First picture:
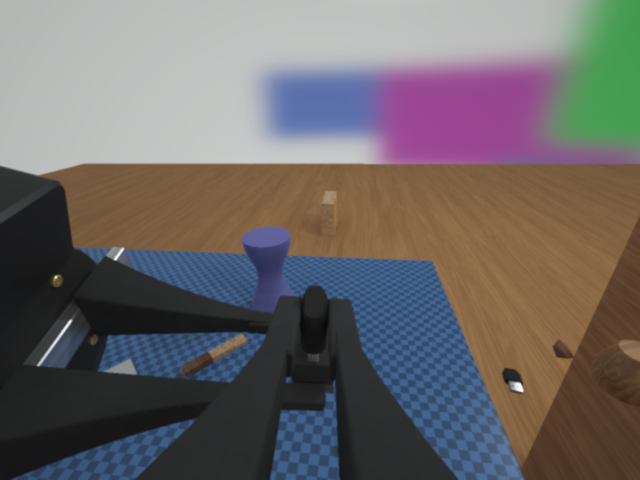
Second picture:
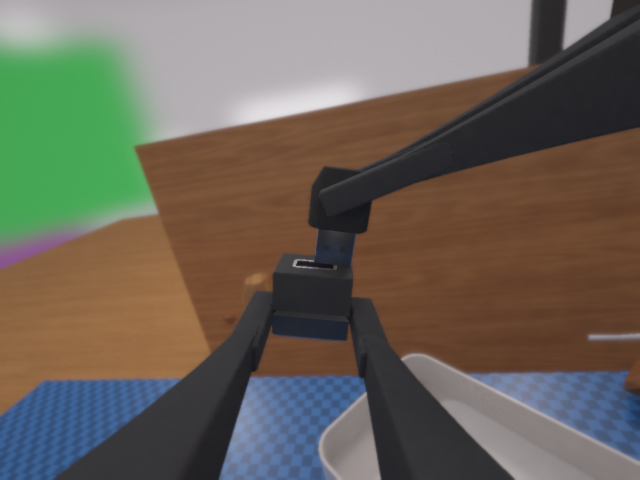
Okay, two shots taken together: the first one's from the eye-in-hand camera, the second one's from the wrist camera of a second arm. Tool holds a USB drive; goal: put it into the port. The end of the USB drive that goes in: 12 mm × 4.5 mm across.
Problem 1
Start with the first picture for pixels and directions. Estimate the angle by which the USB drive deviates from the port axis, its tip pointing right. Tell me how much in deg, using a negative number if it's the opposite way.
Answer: 0

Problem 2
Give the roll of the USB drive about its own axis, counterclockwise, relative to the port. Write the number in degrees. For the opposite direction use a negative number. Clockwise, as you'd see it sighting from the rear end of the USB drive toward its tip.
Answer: 0

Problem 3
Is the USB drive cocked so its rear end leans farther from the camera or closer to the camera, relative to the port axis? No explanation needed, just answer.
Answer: Closer

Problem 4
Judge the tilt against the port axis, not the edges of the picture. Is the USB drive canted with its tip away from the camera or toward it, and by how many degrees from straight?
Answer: Tip away from the camera, 3°

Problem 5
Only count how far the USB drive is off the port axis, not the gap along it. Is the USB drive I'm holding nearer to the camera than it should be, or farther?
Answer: It's nearer than it should be.

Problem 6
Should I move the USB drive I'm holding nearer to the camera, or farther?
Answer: I should move it farther.
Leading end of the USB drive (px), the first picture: (314, 347)
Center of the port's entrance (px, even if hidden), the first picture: (314, 336)
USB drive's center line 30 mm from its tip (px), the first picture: (314, 300)
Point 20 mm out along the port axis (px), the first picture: (314, 305)
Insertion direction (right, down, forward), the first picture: [-0.02, 0.78, 0.63]
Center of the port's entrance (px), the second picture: (315, 264)
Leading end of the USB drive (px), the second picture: (332, 262)
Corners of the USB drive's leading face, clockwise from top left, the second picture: (314, 257), (350, 262), (350, 267), (313, 262)
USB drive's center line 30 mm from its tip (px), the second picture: (345, 169)
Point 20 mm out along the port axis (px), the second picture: (318, 204)
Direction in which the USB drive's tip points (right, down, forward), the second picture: [-0.11, 0.94, 0.32]
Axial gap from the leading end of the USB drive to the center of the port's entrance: 1 mm
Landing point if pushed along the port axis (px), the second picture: (332, 265)
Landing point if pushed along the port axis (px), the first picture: (314, 349)

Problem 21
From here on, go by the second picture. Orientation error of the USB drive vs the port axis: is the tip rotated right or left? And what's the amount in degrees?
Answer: Left, 3°

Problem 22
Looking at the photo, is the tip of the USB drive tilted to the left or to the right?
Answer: To the left.
